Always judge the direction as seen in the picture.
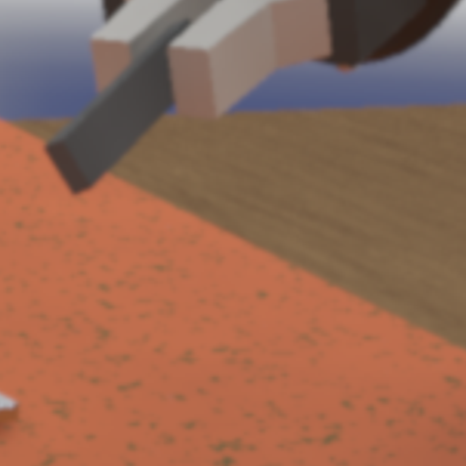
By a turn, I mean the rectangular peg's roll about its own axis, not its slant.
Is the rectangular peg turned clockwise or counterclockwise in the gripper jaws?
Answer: counterclockwise
